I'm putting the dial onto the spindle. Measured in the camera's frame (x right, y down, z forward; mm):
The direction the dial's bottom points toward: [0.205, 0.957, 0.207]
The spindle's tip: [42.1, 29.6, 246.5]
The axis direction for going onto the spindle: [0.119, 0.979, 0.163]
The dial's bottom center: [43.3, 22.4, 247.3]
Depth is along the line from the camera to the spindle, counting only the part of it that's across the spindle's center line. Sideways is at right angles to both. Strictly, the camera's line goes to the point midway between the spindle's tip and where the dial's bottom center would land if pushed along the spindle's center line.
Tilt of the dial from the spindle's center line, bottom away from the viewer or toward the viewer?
Away
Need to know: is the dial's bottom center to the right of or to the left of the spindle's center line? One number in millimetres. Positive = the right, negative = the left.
1.7
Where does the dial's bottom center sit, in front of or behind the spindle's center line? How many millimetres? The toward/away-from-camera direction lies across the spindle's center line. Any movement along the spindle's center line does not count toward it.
2.2 mm behind
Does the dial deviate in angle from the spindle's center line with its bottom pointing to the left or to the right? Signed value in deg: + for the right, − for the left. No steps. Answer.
5
